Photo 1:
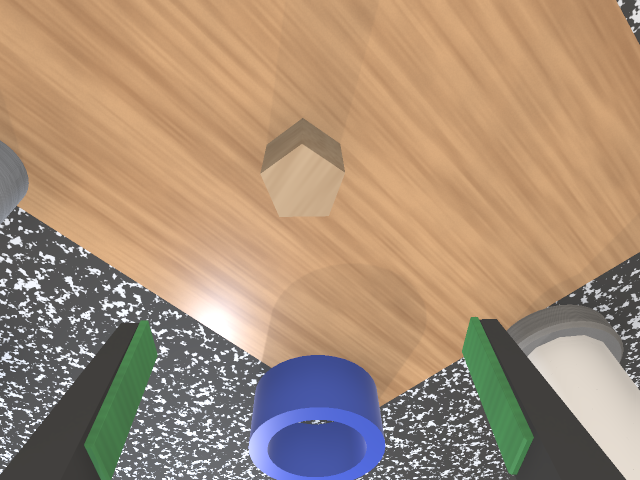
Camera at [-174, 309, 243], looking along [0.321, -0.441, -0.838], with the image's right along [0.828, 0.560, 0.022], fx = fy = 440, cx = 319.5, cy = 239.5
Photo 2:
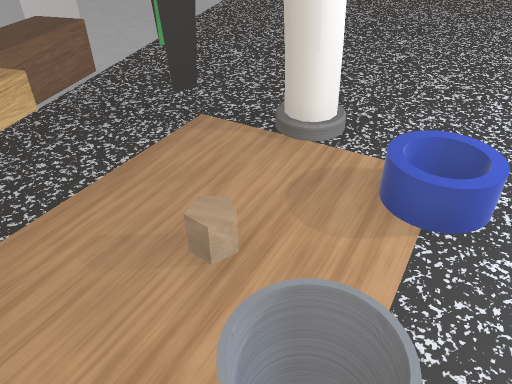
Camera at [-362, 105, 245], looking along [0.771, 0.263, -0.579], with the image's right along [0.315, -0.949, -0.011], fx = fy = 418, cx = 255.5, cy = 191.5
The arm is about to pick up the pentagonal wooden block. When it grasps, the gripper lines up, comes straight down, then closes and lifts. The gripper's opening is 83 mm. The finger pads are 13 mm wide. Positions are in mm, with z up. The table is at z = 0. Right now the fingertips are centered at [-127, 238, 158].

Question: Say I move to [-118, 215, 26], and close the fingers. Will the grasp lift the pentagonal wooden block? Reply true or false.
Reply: true

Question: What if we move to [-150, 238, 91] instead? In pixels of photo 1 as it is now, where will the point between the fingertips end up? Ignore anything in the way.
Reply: [259, 183]

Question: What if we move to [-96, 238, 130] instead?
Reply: [386, 310]

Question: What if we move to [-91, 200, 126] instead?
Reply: [331, 369]

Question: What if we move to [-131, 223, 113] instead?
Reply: [277, 266]
